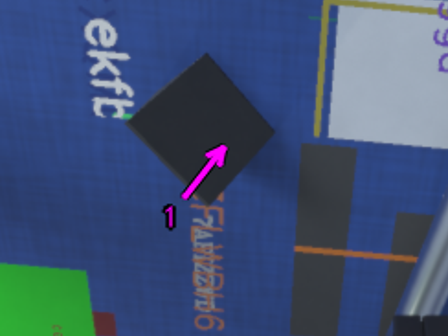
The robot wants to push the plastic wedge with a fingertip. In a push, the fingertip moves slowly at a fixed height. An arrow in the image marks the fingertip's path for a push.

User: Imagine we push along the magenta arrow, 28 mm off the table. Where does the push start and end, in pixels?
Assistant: From [185, 196] to [223, 148]

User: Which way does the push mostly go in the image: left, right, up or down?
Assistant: up

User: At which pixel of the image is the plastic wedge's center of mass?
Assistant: [203, 127]

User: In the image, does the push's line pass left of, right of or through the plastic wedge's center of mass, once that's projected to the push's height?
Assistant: Right of it

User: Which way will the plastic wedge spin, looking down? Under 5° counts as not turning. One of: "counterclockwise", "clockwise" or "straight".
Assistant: counterclockwise
